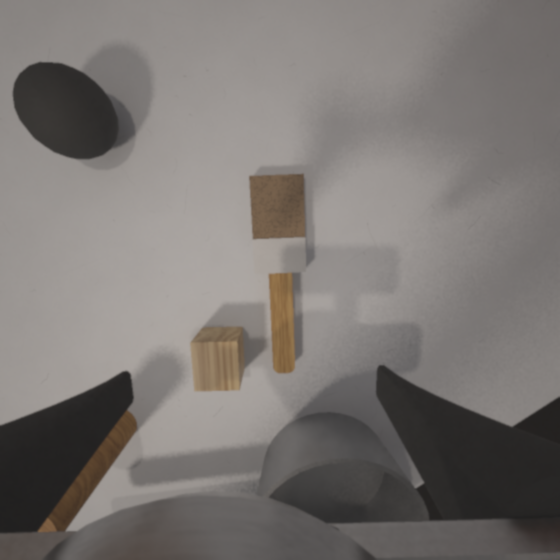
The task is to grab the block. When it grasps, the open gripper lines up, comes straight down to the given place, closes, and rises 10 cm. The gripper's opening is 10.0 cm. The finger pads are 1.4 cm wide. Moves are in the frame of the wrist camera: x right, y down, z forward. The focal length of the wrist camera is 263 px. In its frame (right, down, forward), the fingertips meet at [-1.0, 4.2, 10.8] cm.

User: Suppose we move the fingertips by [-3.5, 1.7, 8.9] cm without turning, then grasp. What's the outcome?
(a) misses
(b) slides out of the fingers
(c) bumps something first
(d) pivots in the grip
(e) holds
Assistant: e
